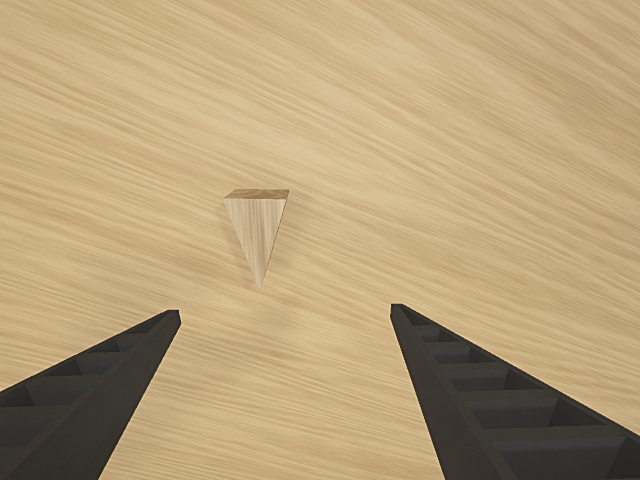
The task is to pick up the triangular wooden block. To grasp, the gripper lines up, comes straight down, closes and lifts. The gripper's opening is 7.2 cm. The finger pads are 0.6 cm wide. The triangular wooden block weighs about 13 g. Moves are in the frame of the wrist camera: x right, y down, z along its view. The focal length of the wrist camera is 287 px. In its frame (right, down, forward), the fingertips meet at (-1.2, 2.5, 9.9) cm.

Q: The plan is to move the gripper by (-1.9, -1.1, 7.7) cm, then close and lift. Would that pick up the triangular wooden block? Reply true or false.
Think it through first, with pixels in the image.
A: Open fingertips: (209, 265) and (327, 262)
Their height above the table: 0.7 cm
Way in: clear.
The fingers overlap it by 1.9 cm from their tips.
Width at the pads: 0.7 cm
Once gripped, the pads press on it about 15° from head-on.
Weight: about 13 g
Center of mass: (260, 224), 2.7 cm horizontally from the middle of where it's gripped
The pads can hold that.
Answer: true

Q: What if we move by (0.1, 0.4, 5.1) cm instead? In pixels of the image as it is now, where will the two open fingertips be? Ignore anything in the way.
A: (229, 297) and (367, 293)

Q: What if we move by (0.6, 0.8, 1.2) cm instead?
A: (210, 327) and (397, 322)

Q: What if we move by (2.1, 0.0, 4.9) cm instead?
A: (268, 291) and (408, 287)

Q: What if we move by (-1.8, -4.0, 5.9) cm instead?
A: (200, 214) and (332, 212)

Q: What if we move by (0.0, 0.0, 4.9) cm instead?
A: (226, 291) and (367, 287)

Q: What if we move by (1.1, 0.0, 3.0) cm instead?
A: (237, 298) and (397, 294)

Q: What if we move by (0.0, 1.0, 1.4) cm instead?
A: (197, 332) and (381, 326)

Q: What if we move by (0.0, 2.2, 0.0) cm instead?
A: (180, 380) and (390, 373)
